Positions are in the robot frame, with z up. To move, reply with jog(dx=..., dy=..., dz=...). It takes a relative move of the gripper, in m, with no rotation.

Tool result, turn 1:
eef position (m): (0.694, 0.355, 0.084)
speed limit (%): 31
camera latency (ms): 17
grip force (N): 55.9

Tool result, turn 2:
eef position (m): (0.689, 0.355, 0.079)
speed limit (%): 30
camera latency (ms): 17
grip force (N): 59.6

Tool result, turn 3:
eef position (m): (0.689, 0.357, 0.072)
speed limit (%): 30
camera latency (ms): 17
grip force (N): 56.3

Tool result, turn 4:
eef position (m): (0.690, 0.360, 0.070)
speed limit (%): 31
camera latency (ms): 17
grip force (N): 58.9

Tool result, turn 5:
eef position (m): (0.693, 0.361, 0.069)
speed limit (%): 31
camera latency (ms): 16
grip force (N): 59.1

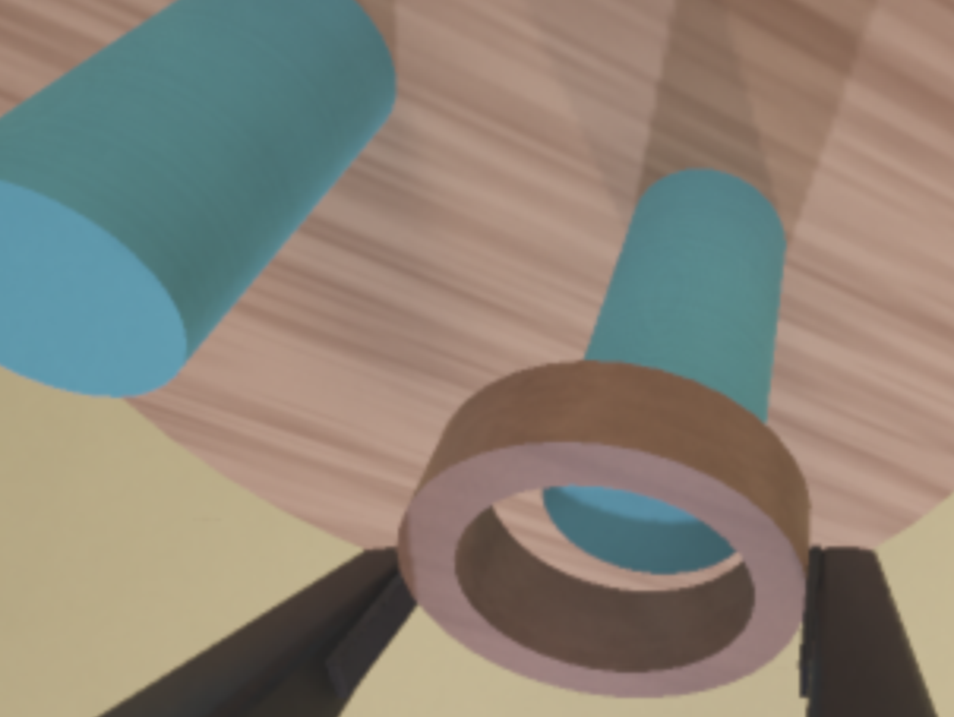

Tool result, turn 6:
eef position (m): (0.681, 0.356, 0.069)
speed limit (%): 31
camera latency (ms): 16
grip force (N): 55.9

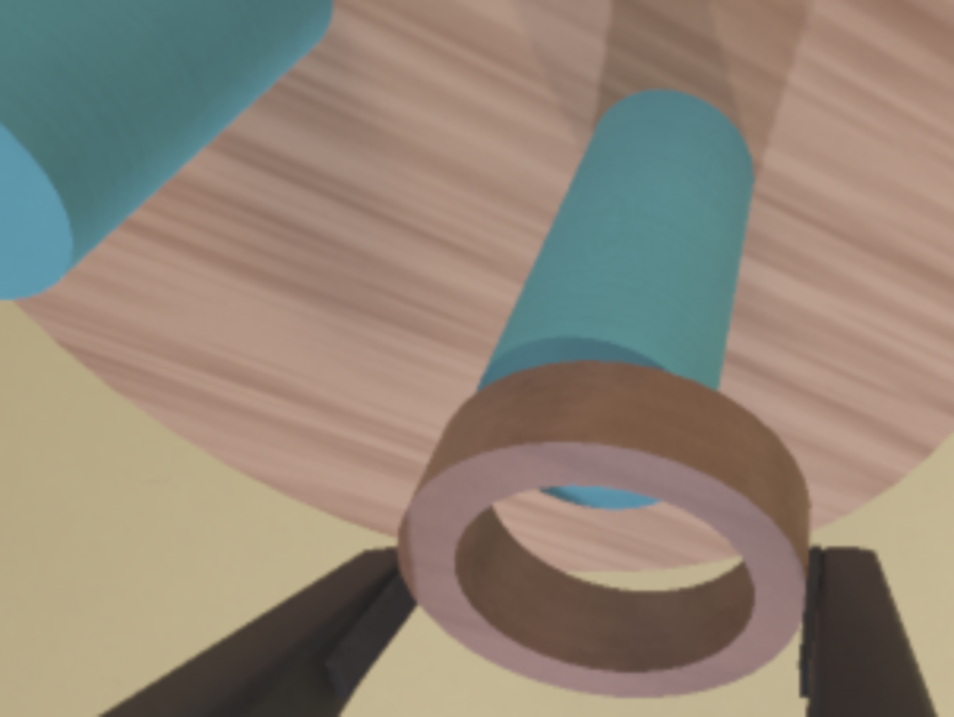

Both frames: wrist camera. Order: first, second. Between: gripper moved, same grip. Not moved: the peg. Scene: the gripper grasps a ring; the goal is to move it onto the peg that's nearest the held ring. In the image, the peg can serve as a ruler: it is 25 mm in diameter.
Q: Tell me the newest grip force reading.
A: 55.9 N

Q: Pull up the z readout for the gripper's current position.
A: 0.069 m
